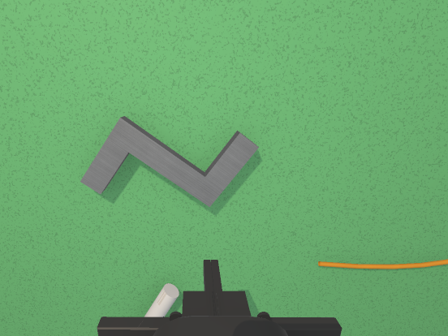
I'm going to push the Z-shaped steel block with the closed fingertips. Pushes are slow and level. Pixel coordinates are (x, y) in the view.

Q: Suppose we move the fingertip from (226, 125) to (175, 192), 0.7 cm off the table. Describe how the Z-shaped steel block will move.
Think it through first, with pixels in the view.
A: In the view, it goes mostly down.
The center of mass is at (168, 162).
The push's line passes right of the center of mass.
Pushing down, right of the center of mass, turns it clockwise.
Answer: It slides, and turns clockwise by about 25° (seen from above).
